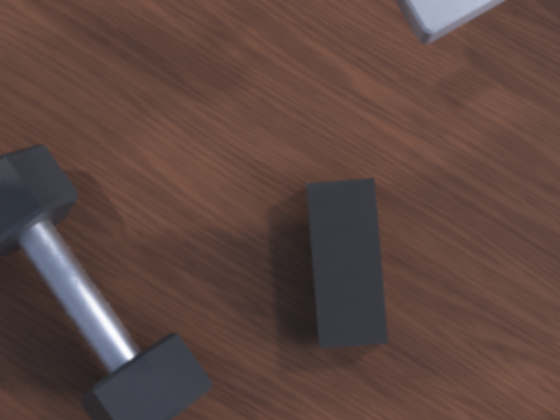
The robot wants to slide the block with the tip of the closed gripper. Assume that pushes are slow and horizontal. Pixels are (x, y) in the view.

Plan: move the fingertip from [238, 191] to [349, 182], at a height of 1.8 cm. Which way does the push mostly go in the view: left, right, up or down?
right

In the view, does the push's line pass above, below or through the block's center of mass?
Above it

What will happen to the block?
It slides, and turns clockwise by about 30° (seen from above).
